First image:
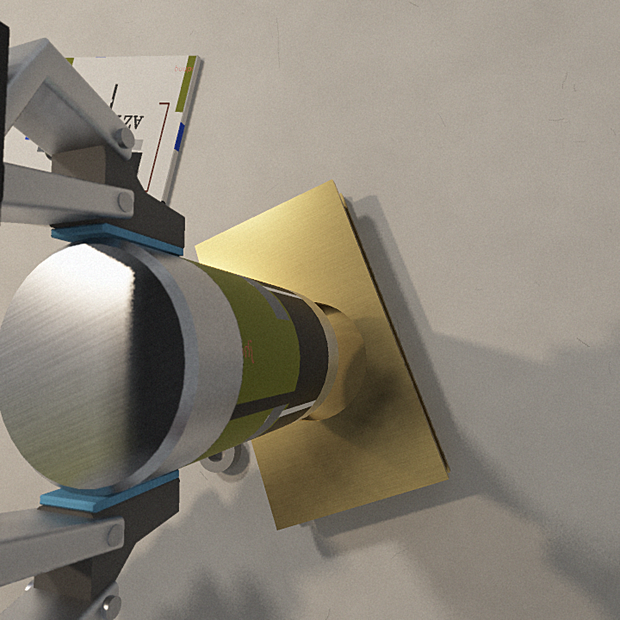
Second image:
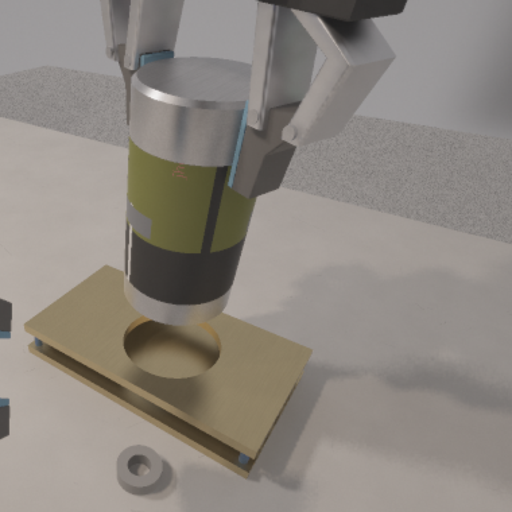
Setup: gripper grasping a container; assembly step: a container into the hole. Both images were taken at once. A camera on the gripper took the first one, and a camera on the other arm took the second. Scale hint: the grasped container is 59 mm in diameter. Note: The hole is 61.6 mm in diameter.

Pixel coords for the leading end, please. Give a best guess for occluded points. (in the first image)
(275, 356)

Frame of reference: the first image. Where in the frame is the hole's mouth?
(307, 360)

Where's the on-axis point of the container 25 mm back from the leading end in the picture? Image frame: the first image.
(249, 357)

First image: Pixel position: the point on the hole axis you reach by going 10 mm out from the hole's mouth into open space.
(301, 359)

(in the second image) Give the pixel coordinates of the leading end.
(175, 290)

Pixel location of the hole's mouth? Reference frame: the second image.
(171, 341)

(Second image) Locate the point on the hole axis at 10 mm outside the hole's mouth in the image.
(173, 329)

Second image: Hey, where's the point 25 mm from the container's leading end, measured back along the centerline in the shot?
(181, 254)

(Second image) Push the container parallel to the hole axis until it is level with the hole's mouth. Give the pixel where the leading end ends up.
(169, 342)

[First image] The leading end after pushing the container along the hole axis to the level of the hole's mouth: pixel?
(305, 360)

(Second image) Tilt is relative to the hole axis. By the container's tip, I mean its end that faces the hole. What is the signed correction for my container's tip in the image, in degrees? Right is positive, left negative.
2°

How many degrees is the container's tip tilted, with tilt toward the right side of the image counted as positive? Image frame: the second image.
-2°

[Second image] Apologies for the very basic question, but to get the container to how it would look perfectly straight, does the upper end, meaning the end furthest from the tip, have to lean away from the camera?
Yes

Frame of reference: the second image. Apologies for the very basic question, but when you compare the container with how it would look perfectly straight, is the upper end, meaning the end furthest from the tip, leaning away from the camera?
No

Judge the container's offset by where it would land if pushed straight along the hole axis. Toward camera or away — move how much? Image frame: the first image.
1.6 mm toward the camera.
